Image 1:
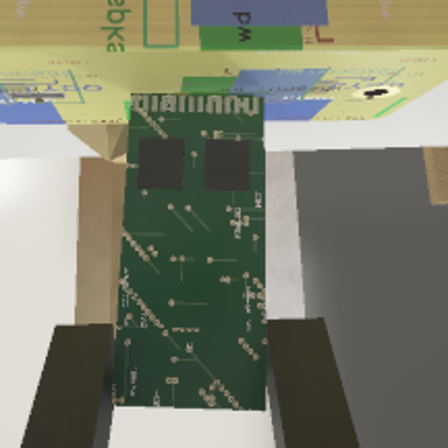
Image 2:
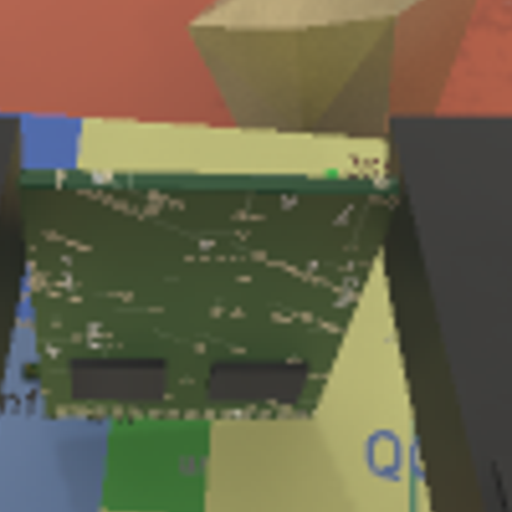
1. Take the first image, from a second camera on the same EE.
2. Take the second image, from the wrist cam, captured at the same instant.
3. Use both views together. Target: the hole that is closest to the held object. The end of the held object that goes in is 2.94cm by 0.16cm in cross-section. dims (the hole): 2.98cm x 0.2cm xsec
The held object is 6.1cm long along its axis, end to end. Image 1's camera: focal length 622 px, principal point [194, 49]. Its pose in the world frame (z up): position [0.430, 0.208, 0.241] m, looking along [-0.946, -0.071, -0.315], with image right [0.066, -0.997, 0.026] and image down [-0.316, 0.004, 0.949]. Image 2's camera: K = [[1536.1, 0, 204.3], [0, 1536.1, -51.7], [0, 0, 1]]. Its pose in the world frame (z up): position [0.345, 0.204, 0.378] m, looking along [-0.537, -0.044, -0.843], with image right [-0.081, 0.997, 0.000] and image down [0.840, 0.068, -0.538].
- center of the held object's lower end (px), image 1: [197, 95]
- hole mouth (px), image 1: [209, 93]
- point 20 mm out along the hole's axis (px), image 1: [212, 183]
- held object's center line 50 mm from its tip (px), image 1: [190, 343]
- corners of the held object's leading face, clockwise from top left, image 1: [130, 92], [264, 95], [263, 97], [131, 94]
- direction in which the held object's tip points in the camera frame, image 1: [0.03, -0.95, 0.31]
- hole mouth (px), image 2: [155, 381]
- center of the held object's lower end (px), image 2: [178, 412]
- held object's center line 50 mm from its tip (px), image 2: [202, 237]
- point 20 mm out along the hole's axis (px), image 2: [149, 322]
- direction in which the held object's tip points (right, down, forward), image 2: [-0.05, 0.54, 0.84]
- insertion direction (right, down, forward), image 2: [0.00, 0.54, 0.84]
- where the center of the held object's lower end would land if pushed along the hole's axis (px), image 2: [178, 415]
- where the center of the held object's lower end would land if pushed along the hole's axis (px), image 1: [197, 90]
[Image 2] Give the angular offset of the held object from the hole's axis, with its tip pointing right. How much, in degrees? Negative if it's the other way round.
-3
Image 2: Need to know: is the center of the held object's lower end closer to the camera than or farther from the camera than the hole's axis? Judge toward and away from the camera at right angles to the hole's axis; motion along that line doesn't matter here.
closer
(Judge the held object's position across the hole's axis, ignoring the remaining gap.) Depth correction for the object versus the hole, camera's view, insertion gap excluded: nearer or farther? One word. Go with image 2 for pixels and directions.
farther
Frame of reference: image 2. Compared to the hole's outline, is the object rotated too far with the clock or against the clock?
against
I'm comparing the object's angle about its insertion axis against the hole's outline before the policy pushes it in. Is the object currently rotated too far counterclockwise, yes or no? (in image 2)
Yes.
